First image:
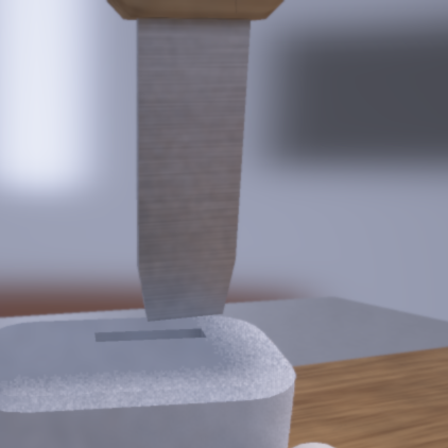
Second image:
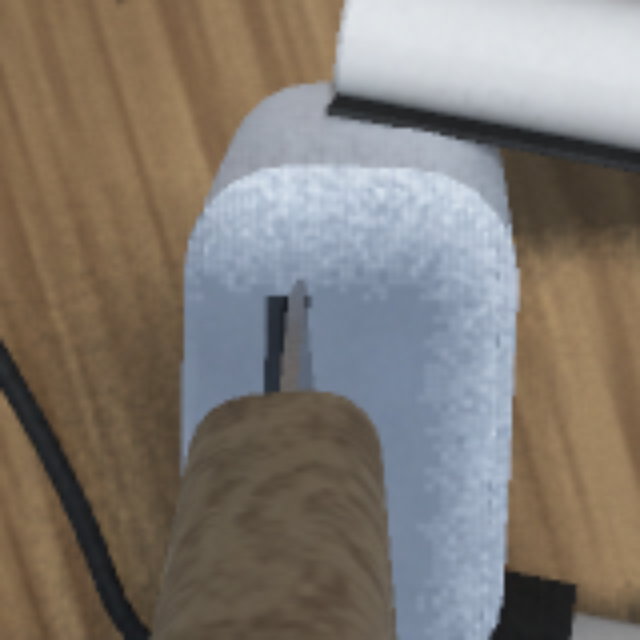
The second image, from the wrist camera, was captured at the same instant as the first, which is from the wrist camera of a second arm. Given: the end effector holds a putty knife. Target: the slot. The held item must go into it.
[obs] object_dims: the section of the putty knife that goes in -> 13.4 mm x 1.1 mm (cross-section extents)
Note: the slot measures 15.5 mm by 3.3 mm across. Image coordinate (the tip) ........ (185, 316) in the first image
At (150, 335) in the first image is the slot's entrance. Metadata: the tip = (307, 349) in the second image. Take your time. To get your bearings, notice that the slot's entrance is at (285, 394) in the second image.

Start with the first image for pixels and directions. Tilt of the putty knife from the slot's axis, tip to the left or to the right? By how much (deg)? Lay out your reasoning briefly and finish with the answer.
Tip at (185, 316)
30 mm back along its center line: (192, 85)
If it were straight, that would be at (195, 85)
The difference has a component of 3.1 px to the left
At about 8.37 px/mm, that's 3.1 / 8.37 = 0.4 mm
Its back end leans asin(0.4 / 30) = 1° that way, so its tip points to the right
Answer: right, 1°
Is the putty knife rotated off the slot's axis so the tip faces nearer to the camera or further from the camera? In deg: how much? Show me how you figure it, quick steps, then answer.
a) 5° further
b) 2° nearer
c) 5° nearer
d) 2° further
If it were straight, the putty knife would be seen about 68° from end-on
It's seen about 66° from end-on
Its back end leans 68 - 66 = 2° nearer to the camera, so its tip points further from the camera
Answer: d
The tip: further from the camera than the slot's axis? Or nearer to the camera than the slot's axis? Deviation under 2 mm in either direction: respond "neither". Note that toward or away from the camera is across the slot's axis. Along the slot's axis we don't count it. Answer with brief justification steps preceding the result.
The first image: tip at (185, 316), slot at (150, 335)
The second image: tip at (307, 349), slot at (285, 394)
Let g be the gap along the axis, d the offset away from the first image's camera, and s the offset to the right in the first image
s ≈ 4.8 mm
In the first image it looks 2.6 mm out along the axis: 0.92 g + 0.4 d - 0.01 s = 2.6
In the second image it looks 0.9 mm across the axis (right is positive): -1.0 d + 0.01 s = 0.9
Solving: g = 3.2 mm, d = -0.9 mm
Answer: neither
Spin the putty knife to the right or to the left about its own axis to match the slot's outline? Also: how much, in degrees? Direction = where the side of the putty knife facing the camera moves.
left, 6°
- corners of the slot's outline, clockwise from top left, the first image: (94, 332), (201, 328), (206, 337), (95, 341)
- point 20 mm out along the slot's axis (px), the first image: (153, 193)
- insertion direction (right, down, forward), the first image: [-0.01, 0.94, 0.35]
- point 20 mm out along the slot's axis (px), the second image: (267, 483)
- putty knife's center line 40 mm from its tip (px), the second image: (293, 560)
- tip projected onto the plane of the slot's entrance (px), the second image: (309, 337)
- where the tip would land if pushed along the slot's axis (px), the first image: (184, 338)
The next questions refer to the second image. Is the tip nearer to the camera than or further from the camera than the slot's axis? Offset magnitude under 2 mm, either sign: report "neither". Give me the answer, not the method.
nearer
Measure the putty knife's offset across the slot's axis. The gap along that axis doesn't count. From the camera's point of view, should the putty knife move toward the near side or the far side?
Toward the far side.
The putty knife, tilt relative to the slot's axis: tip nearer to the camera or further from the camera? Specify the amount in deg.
nearer, 1°
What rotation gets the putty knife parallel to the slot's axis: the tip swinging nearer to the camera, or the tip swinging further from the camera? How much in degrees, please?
further, 1°
